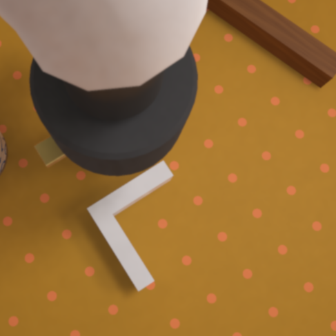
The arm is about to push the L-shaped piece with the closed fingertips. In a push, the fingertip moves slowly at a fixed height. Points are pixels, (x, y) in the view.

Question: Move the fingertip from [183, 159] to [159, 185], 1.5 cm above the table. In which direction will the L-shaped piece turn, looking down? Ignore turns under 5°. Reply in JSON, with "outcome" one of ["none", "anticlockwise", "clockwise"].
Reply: {"outcome": "none"}
